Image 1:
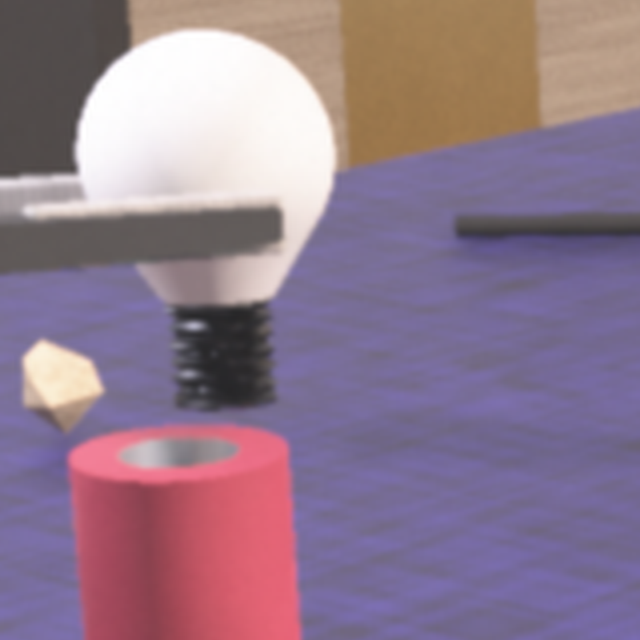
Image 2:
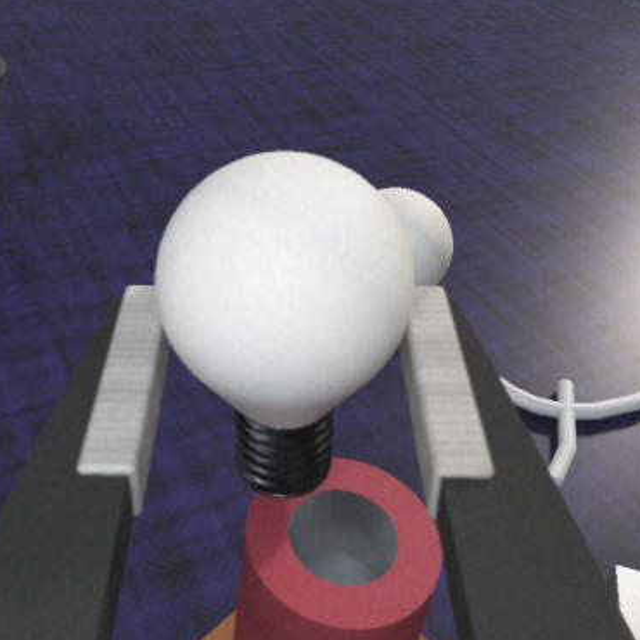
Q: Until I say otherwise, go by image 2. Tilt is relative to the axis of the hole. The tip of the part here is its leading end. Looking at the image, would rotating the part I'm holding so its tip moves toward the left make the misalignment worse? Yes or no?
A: No

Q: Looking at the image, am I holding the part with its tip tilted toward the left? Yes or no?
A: No

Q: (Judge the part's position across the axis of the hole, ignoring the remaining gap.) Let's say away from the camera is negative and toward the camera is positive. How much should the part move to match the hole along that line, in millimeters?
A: +7.2 mm

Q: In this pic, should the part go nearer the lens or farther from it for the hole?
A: Nearer

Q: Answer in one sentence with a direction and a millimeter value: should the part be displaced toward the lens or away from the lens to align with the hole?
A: It should be displaced 7.2 mm toward the lens.

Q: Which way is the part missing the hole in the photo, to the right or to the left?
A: It's missing it to the left.

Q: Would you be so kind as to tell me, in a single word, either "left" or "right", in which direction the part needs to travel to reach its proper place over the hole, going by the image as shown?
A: right
